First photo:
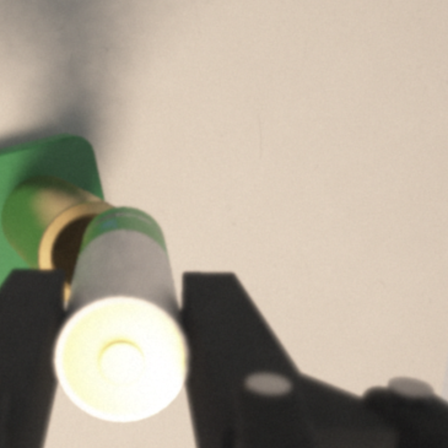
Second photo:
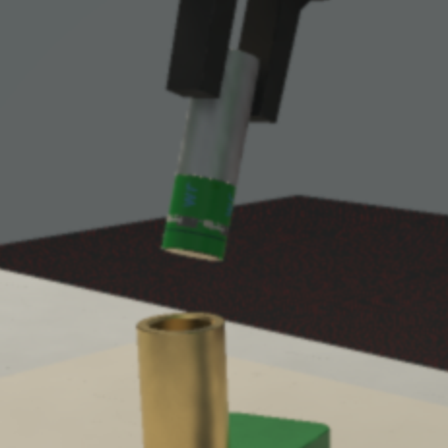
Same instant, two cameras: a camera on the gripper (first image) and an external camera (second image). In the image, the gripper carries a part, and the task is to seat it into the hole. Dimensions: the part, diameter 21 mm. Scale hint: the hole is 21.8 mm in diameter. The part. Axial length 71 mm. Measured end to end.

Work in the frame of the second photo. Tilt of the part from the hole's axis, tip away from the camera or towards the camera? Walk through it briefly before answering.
If it were straight, the part would be seen about 79° from end-on
It's seen about 95° from end-on
Its back end leans 95 - 79 = 16° away from the camera, so its tip points towards the camera
So: towards
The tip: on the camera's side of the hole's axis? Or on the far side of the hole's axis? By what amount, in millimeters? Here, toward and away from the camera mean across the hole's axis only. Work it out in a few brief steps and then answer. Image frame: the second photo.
The second photo: tip at (192, 254), hole at (180, 322)
The first photo: tip at (124, 246), hole at (90, 254)
Let g be the gap along the axis, d the offset away from the second photo's camera, and s the offset to the right in the second photo
s ≈ 5.2 mm
In the second photo it looks 23.1 mm out along the axis: 0.97 g + 0.24 d = 23.1
In the first photo it looks -6.7 mm across the axis (down is positive): 1.0 d - 0.1 s = -6.7
Solving: g = 25.3 mm, d = -6.2 mm
So: 6.2 mm to the camera's side
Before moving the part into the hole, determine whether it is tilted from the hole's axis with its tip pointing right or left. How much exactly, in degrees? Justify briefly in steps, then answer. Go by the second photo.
Tip at (192, 254)
50 mm back along its center line: (219, 111)
If it were straight, that would be at (185, 106)
The difference has a component of 34.1 px right
At about 2.99 px/mm, that's 34.1 / 2.99 = 11.4 mm
Its back end leans asin(11.4 / 50) = 13° that way, so its tip points left
So: 13° left
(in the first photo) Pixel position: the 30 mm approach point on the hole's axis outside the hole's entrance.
(127, 282)
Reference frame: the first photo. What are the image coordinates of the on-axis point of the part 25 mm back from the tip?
(123, 275)
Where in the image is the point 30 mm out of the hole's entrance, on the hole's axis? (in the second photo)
(176, 238)
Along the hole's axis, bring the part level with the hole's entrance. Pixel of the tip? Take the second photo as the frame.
(195, 326)
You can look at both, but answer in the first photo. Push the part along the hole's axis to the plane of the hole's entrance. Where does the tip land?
(93, 226)
